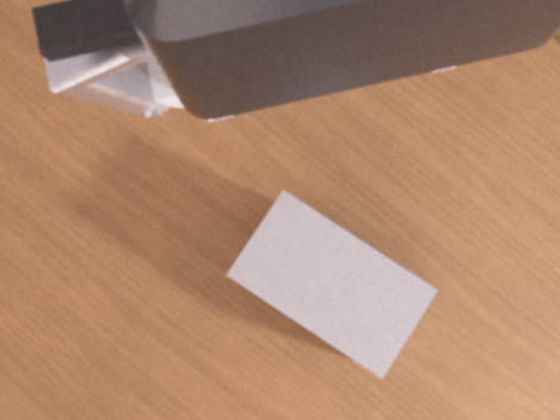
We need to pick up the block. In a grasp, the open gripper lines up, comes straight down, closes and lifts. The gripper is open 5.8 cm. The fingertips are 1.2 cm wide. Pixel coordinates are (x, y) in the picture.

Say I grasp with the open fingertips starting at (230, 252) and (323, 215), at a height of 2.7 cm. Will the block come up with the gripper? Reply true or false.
false
